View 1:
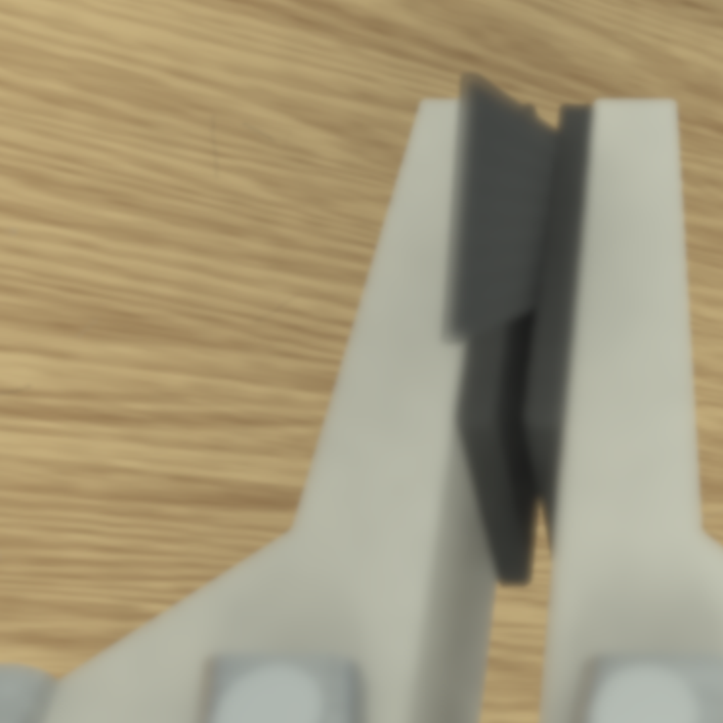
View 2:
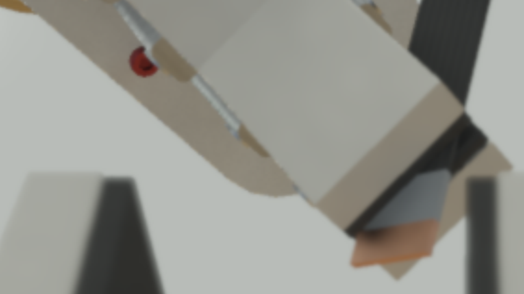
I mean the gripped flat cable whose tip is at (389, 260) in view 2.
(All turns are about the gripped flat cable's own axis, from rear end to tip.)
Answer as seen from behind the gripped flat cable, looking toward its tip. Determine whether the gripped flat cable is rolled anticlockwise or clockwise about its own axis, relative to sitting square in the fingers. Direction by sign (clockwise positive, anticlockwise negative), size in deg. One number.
4
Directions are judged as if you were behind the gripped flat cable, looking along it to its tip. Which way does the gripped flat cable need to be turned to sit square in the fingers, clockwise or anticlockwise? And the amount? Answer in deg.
4° anticlockwise
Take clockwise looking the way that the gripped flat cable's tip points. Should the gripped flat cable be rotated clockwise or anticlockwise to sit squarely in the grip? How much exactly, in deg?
4° anticlockwise
